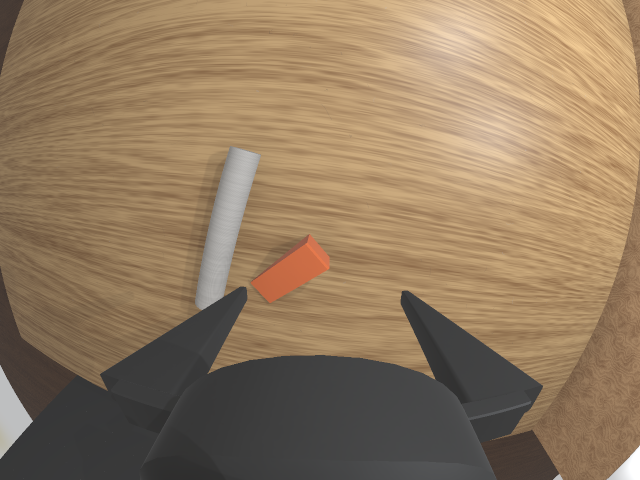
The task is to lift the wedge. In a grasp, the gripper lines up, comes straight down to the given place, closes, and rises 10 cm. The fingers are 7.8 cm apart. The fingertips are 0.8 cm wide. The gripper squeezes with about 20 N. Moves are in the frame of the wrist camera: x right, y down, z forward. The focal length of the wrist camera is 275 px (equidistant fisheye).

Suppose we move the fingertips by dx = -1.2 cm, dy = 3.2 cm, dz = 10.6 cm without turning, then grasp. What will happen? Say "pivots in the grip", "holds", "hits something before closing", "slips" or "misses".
misses

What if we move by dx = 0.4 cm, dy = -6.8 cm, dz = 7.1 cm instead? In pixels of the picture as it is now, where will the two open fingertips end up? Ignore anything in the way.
[276, 186] and [378, 188]

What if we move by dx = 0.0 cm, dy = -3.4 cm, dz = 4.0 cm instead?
[262, 228] and [383, 231]
